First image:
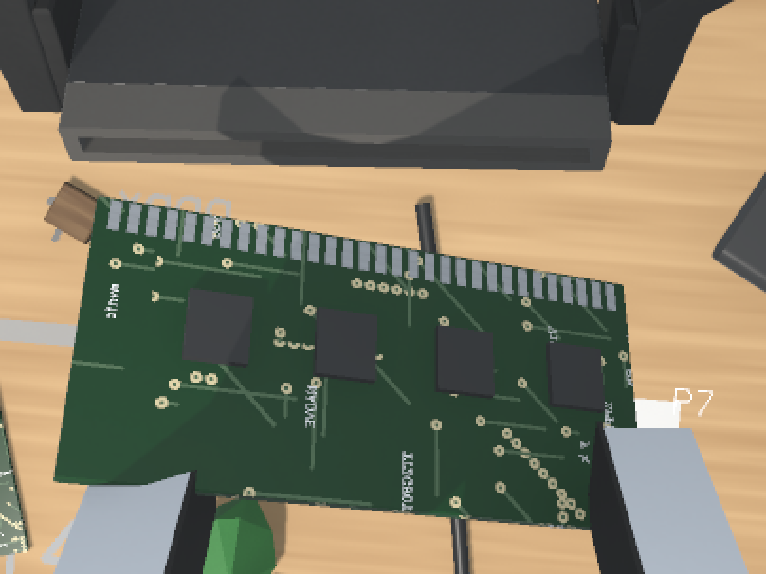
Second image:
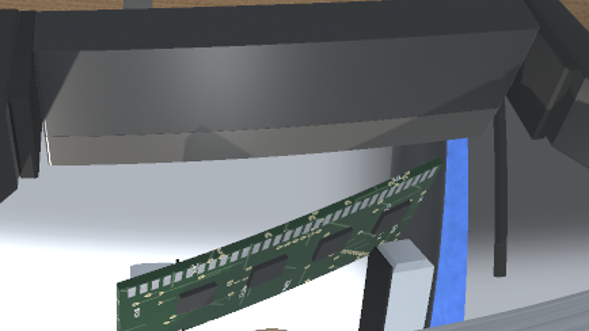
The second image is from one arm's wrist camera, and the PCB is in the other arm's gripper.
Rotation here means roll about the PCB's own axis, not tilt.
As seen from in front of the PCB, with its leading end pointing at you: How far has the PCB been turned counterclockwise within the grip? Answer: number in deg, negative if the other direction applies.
18
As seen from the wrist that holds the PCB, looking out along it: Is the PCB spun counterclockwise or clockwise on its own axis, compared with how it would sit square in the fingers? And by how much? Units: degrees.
18° clockwise
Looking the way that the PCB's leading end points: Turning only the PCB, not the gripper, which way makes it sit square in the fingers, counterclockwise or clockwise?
counterclockwise
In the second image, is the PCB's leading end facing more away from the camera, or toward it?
toward
